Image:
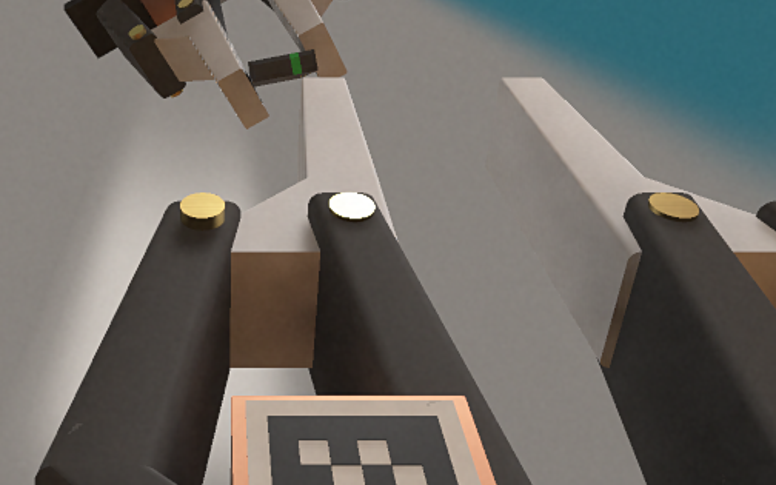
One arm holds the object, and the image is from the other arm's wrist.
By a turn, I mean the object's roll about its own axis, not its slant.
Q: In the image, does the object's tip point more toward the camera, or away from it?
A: Toward

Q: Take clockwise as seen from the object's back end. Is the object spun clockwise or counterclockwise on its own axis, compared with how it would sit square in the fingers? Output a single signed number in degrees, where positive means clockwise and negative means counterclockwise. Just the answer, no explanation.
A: -19

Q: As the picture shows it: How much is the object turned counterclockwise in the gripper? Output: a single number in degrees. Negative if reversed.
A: -19

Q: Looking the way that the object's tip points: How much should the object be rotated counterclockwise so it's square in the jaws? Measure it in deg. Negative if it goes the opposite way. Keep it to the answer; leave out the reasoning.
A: -19
